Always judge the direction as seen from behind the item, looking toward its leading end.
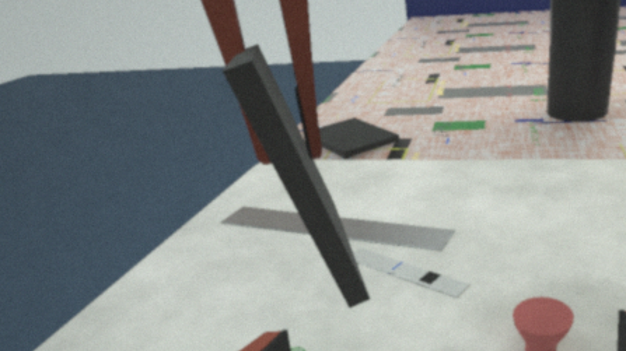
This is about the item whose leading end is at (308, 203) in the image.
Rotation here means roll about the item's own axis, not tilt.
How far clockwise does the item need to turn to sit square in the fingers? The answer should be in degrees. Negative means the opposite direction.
-15

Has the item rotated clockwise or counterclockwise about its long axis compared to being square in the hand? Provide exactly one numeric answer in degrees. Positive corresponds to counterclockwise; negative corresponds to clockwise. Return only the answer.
-15
